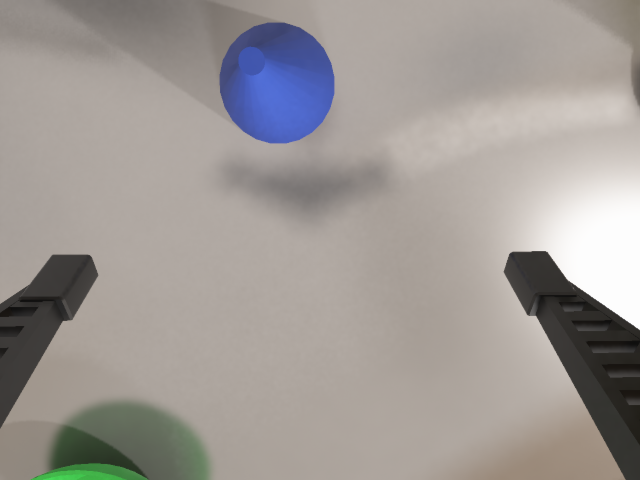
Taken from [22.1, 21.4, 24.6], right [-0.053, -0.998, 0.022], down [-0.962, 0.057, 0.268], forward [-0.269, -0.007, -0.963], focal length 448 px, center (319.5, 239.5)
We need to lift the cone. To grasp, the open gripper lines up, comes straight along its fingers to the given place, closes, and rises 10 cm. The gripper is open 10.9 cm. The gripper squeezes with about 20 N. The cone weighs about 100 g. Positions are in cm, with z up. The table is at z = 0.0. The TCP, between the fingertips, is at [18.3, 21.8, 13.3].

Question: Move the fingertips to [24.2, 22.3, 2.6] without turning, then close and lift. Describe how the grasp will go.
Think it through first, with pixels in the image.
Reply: Open fingertips: [169, 67] and [406, 68]
Their height above the table: 2.6 cm
Way in: clear.
The fingers overlap it by 5.5 cm from their tips.
Width at the pads: 4.7 cm
Once gripped, the pads press on it about 15° from head-on.
Weight: about 100 g
Center of mass: [272, 80]
The pads can hold that.
Answer: It's held firmly, and lifts cleanly.

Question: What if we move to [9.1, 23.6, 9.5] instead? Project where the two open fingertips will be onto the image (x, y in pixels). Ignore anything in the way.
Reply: [138, 454] and [409, 450]

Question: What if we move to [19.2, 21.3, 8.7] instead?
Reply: [165, 198] and [468, 196]

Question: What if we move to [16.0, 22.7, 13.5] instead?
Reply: [75, 347] and [471, 343]

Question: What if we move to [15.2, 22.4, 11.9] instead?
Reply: [117, 344] and [463, 340]
